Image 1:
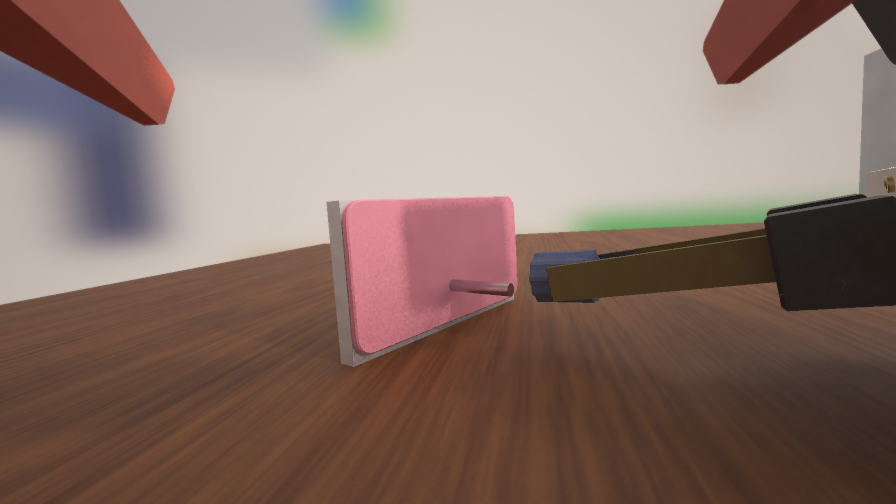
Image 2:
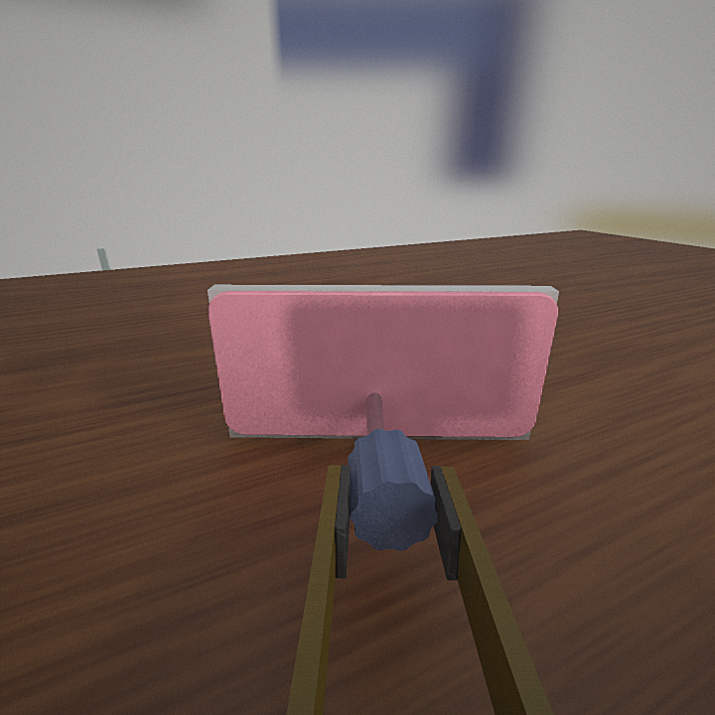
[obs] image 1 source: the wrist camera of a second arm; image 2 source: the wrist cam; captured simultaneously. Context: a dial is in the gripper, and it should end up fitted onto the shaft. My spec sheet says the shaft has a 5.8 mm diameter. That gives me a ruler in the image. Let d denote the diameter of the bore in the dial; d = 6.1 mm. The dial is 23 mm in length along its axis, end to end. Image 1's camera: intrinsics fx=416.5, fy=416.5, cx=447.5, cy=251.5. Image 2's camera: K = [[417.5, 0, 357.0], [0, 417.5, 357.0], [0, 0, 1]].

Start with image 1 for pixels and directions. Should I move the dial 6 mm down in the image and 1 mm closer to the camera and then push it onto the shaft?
Not yet. Swing the dial's back end 4° down in the image and 3° closer to the camera, pivoting on its leading end. Then make that move, and slide it straight on.
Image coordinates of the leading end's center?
(539, 276)
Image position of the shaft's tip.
(510, 289)
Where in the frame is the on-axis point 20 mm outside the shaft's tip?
(554, 293)
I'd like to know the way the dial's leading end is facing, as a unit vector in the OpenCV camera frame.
[-0.82, 0.05, 0.57]
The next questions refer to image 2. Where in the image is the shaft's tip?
(376, 449)
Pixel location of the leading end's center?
(384, 459)
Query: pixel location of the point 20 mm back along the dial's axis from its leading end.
(393, 509)
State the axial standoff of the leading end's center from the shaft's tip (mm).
13 mm
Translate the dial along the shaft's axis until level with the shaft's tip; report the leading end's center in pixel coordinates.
(382, 433)
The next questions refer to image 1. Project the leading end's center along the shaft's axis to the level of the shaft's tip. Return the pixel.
(512, 275)
